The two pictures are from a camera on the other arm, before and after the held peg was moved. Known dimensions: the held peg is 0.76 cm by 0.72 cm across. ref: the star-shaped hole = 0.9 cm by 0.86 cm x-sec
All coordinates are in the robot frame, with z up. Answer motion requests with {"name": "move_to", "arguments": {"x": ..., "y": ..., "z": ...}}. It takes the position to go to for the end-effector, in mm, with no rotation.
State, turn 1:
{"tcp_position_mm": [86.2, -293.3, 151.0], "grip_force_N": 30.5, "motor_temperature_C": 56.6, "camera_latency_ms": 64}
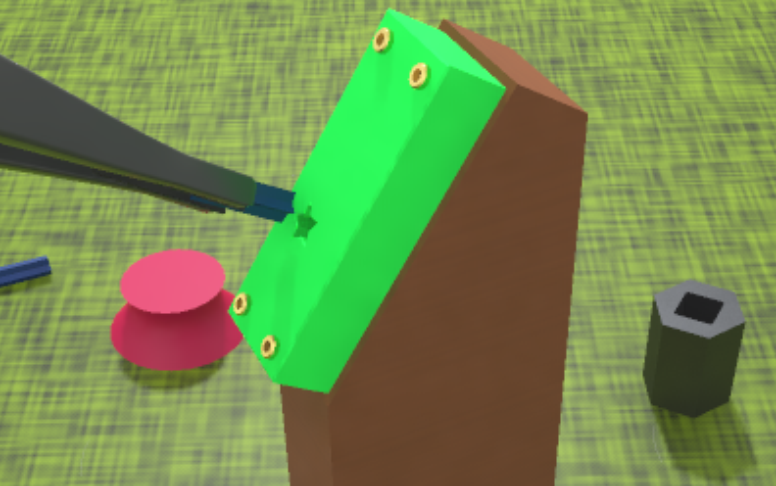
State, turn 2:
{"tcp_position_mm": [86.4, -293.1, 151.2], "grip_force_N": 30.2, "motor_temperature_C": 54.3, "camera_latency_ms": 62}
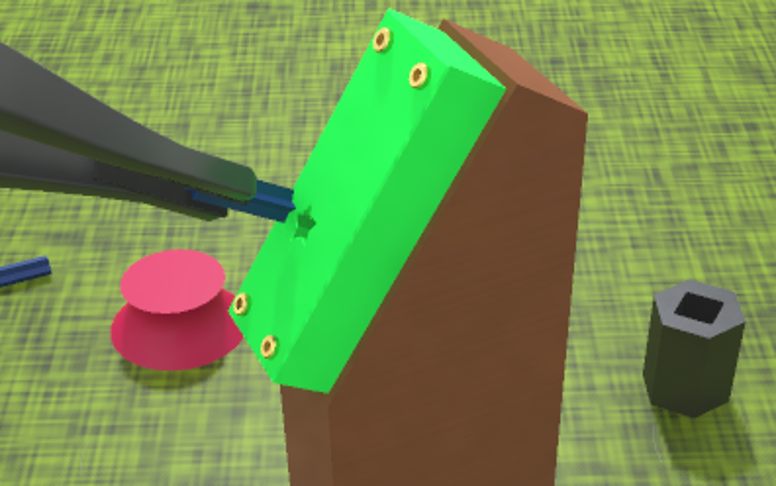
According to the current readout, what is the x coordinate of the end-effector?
86.4 mm

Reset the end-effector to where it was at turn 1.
{"name": "move_to", "arguments": {"x": 86.2, "y": -293.3, "z": 151.0}}
